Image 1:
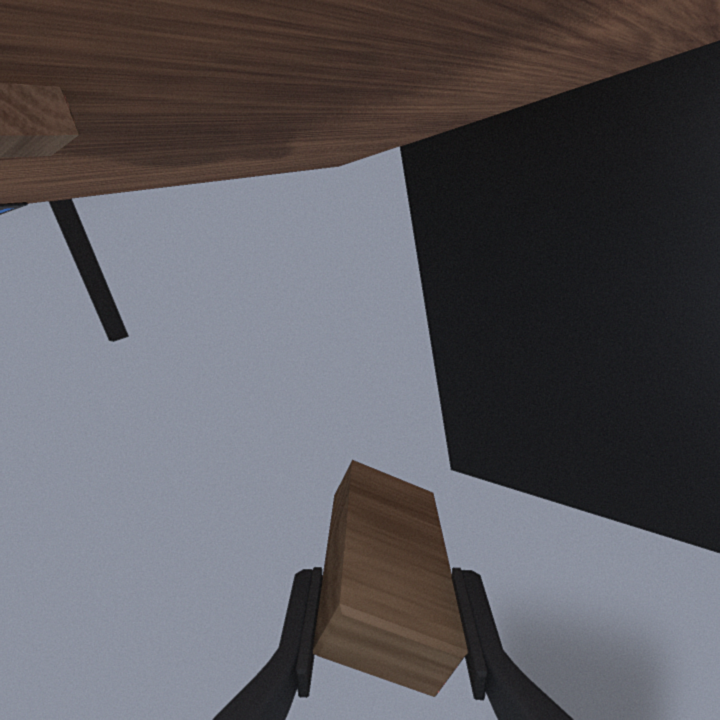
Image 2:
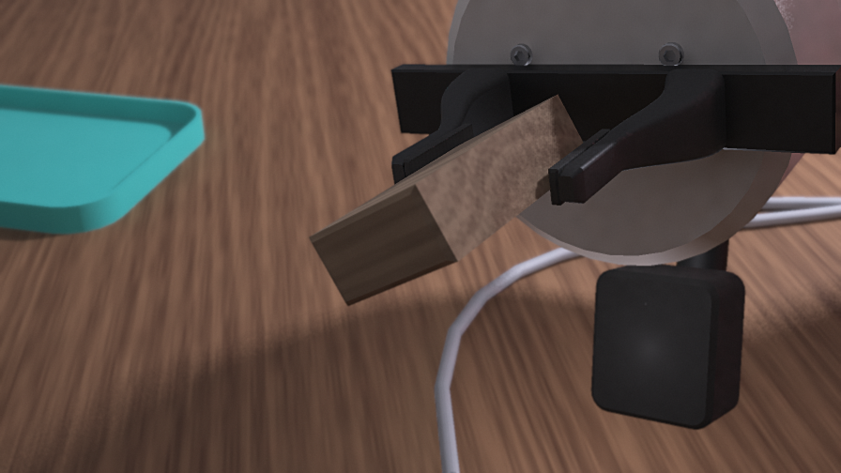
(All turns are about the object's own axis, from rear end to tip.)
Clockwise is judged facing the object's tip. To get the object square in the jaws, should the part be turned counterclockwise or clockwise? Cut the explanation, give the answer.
Clockwise

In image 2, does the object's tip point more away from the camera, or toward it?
Toward
